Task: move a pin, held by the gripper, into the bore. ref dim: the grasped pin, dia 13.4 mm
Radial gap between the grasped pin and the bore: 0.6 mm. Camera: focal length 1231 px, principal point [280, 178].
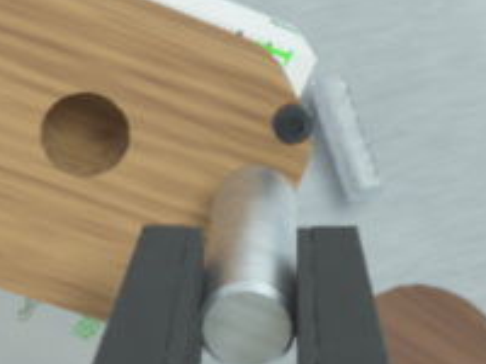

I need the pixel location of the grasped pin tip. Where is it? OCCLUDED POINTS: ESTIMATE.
[254, 200]
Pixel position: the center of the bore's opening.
[85, 135]
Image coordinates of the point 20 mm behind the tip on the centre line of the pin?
[251, 252]
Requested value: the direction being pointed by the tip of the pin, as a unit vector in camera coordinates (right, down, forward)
[0.00, -0.38, 0.93]
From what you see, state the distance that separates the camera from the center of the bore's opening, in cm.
20.4 cm
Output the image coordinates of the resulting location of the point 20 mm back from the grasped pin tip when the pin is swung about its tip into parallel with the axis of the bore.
[269, 247]
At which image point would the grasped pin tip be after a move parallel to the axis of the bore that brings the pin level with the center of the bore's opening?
[251, 191]
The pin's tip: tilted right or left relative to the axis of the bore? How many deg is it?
8 degrees right
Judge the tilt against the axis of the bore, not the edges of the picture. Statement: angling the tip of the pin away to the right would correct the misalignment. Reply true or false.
false
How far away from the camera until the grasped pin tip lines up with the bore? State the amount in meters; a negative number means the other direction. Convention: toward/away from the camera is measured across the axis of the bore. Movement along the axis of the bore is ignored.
-0.0138
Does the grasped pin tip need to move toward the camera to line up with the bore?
Yes
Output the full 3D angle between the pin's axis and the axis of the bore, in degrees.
8
